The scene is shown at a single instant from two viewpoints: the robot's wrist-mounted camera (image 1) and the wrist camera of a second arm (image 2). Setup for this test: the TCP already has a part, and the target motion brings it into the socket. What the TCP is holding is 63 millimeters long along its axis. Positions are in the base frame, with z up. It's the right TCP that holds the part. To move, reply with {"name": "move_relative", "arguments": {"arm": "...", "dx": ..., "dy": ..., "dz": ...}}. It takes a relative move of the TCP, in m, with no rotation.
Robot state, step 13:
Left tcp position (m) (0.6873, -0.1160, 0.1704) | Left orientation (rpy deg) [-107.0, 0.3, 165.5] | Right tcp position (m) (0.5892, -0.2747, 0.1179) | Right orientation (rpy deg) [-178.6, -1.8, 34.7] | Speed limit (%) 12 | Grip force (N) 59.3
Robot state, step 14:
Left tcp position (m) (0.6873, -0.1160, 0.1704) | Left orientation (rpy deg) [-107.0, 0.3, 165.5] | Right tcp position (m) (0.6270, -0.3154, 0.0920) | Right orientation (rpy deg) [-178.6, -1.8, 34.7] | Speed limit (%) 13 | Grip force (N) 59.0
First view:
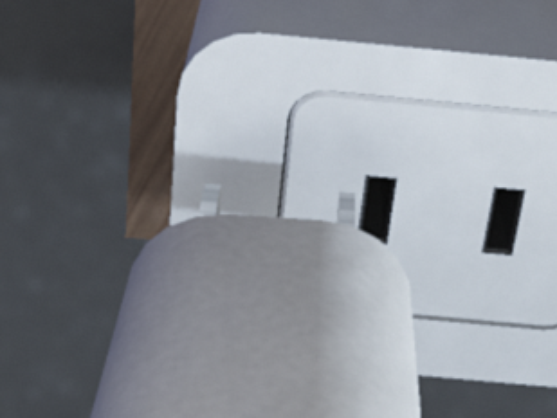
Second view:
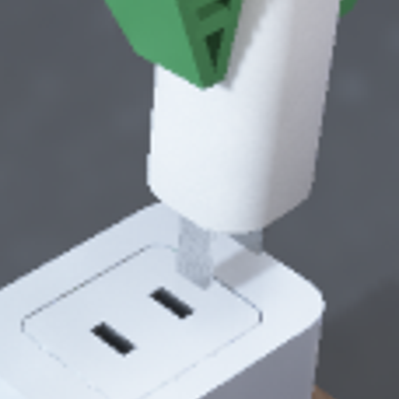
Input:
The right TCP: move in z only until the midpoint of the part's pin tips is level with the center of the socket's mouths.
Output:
{"name": "move_relative", "arguments": {"arm": "right", "dx": 0.0000, "dy": 0.0000, "dz": -0.0035}}
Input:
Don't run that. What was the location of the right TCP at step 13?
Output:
(0.5892, -0.2747, 0.1179)
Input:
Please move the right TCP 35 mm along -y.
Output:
{"name": "move_relative", "arguments": {"arm": "right", "dx": 0.0000, "dy": -0.0350, "dz": 0.0000}}
